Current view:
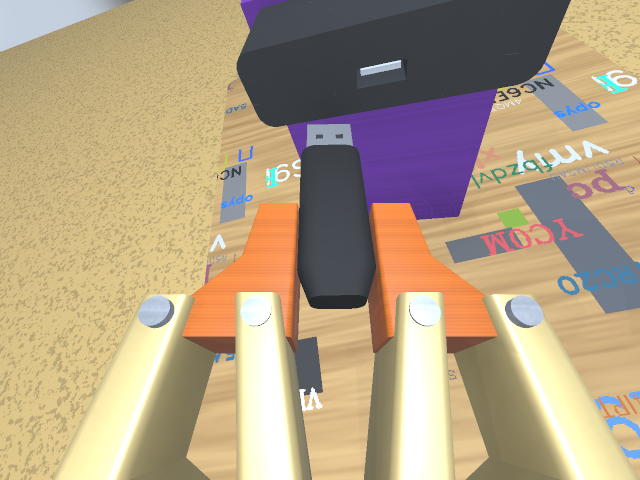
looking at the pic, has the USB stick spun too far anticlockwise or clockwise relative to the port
clockwise
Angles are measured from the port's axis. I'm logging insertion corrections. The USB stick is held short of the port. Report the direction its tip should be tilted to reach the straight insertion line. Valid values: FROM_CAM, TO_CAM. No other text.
TO_CAM
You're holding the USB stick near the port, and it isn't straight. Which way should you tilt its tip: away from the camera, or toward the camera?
toward
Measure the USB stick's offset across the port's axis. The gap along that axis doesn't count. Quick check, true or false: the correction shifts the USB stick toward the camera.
True
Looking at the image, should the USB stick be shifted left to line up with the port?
No
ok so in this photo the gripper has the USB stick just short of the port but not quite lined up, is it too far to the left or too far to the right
too far to the left
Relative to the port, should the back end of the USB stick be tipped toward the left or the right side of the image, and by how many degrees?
Toward the left side, 5 degrees
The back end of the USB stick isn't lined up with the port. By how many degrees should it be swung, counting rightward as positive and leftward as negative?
-5°
